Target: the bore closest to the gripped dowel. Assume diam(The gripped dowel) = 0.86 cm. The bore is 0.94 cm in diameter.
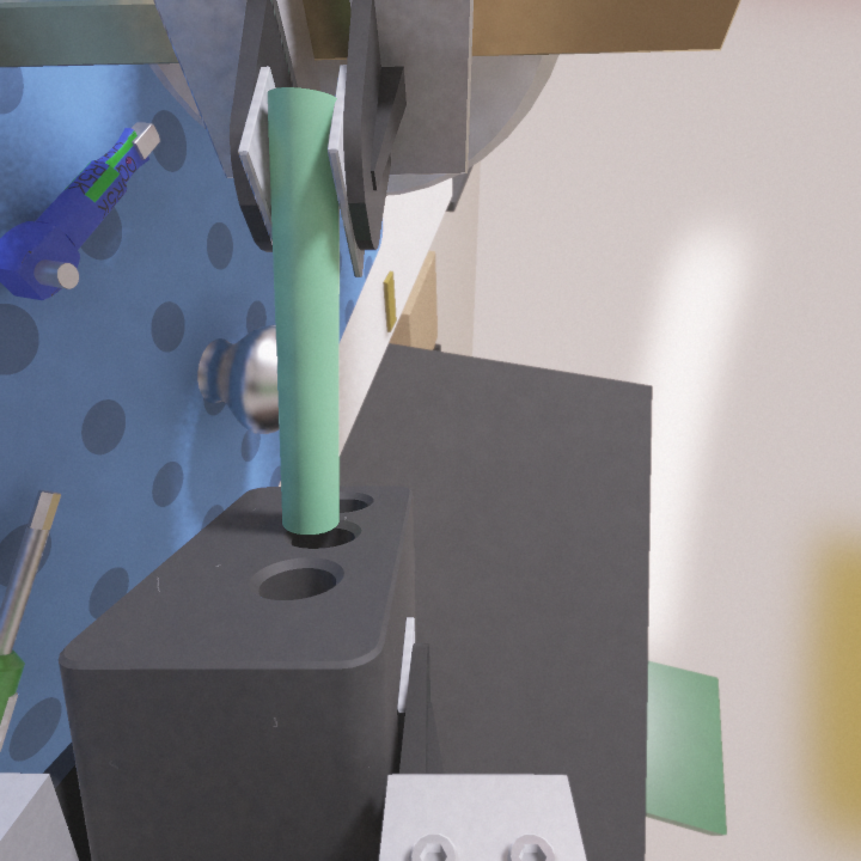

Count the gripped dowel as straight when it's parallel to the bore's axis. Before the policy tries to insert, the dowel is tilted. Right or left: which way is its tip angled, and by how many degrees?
Left, 2.3 degrees
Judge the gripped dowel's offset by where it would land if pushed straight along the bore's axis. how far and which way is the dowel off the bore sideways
2 mm left
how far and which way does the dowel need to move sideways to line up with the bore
2 mm right
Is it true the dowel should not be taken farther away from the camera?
Yes
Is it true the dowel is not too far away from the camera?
No
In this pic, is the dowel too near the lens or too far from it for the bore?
Too far
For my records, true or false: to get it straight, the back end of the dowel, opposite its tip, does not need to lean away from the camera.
False
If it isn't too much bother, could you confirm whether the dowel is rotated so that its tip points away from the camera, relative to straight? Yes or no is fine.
Yes
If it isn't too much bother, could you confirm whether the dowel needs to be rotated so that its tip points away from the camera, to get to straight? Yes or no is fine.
No
